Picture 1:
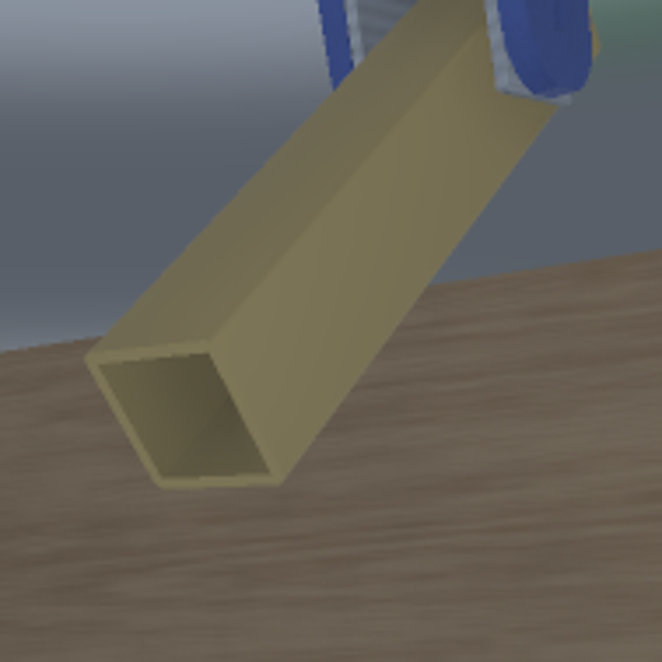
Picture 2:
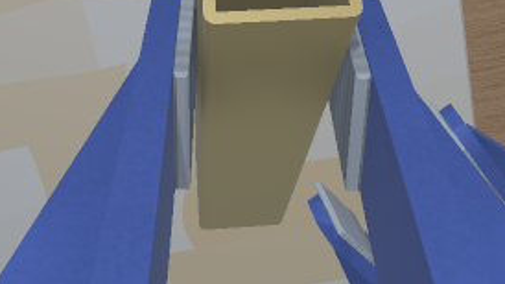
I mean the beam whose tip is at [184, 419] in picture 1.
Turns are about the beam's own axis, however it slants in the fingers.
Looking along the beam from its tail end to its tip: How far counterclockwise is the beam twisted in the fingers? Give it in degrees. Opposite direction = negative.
+5

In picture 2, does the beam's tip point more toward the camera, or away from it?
Away

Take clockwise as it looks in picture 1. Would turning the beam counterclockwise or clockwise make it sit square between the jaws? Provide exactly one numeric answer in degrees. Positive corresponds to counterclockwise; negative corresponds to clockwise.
+5
